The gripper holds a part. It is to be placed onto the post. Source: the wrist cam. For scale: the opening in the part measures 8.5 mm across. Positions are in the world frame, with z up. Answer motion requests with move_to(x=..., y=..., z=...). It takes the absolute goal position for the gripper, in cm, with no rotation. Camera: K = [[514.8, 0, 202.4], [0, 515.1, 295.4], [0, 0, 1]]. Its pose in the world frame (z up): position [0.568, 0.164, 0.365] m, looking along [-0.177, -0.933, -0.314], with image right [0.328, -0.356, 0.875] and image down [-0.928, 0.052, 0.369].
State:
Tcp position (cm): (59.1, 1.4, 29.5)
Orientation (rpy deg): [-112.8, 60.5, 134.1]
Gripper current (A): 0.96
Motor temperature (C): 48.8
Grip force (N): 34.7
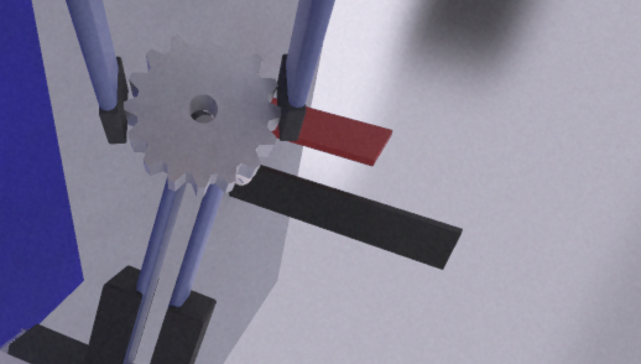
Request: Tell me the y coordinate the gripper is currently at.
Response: 1.4
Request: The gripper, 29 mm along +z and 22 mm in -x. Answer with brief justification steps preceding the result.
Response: Now at (59.1, 1.4, 29.5)
Move by (-2.2, 0.0, 2.9)
x: 59.1 - 2.2 = 56.9
y: 1.4 + 0.0 = 1.4
z: 29.5 + 2.9 = 32.4
Answer: move_to(x=56.9, y=1.4, z=32.4)
